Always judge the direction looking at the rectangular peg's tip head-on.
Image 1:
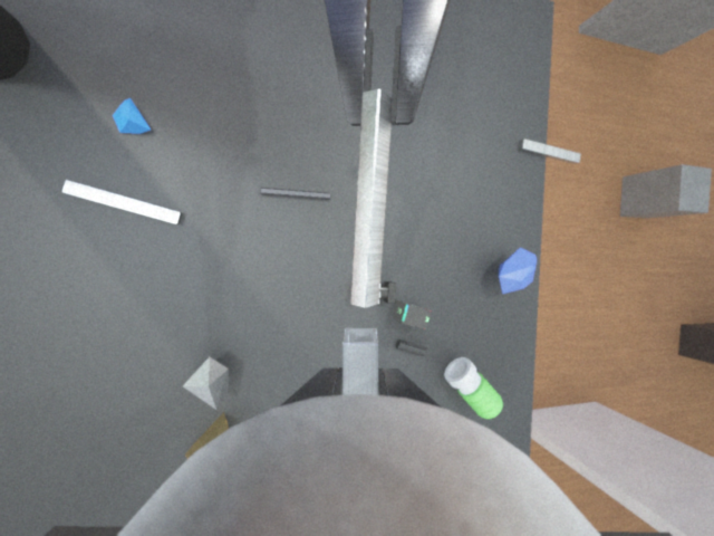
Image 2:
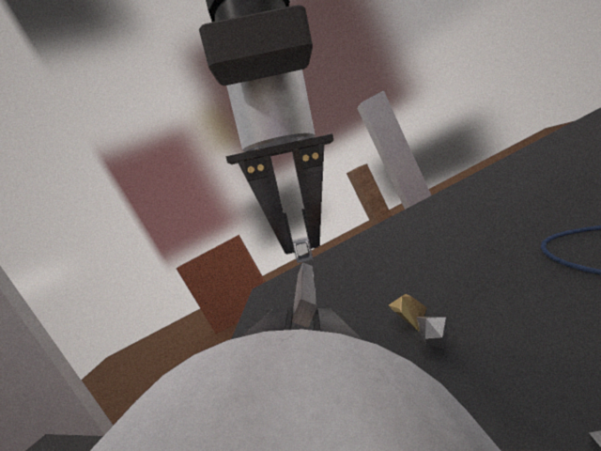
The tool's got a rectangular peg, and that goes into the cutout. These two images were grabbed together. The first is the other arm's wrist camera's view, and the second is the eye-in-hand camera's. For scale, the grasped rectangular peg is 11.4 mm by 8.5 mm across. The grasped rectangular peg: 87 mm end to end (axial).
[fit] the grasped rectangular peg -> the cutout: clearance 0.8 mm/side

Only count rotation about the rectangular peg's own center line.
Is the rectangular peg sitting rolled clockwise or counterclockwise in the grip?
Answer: Counterclockwise

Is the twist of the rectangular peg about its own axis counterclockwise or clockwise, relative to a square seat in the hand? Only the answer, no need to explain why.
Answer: Counterclockwise
